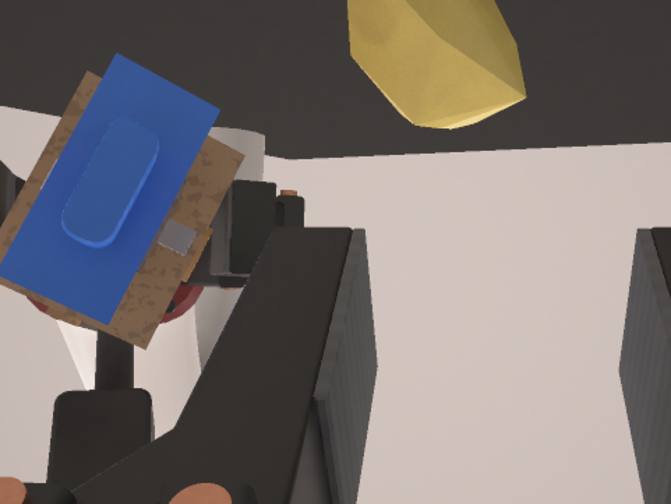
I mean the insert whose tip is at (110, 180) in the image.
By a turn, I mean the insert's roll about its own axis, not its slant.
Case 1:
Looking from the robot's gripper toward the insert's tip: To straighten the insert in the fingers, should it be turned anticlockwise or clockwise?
Clockwise

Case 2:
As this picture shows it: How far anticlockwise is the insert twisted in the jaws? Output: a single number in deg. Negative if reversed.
-24

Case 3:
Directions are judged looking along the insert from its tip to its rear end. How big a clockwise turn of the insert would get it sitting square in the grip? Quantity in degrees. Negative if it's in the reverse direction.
-24

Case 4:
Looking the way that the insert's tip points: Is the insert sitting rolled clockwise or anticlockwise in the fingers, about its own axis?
Anticlockwise

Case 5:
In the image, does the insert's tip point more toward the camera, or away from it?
Toward
